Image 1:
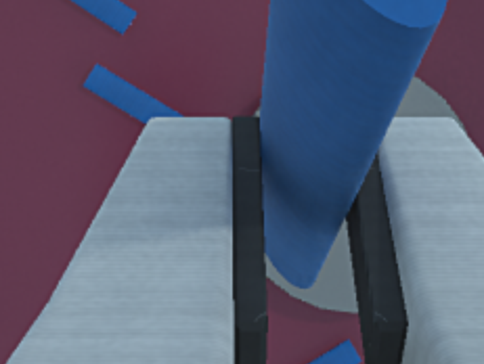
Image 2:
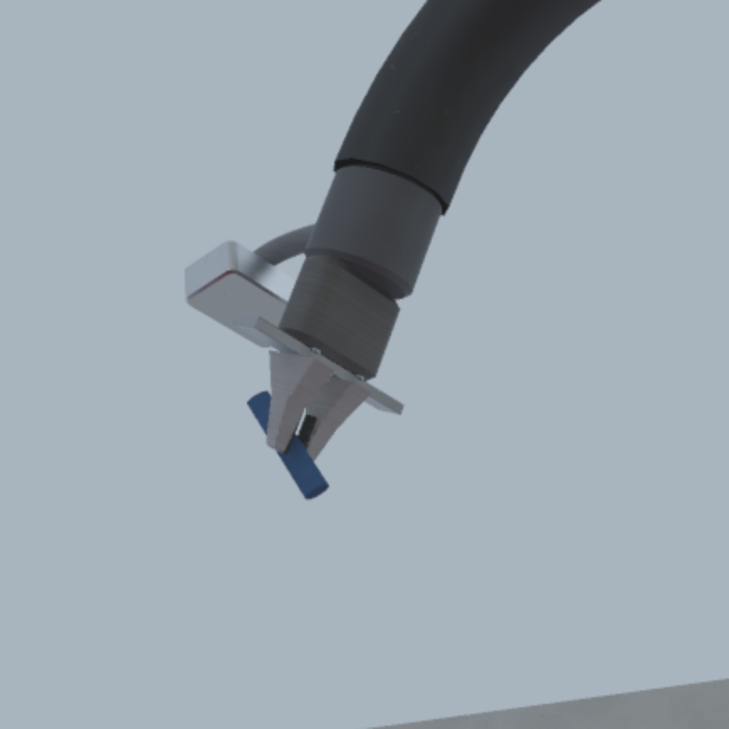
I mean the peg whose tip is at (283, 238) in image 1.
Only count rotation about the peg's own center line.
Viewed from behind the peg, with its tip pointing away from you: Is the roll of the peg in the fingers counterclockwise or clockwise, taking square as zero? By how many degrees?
26° counterclockwise
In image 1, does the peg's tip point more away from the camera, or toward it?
away
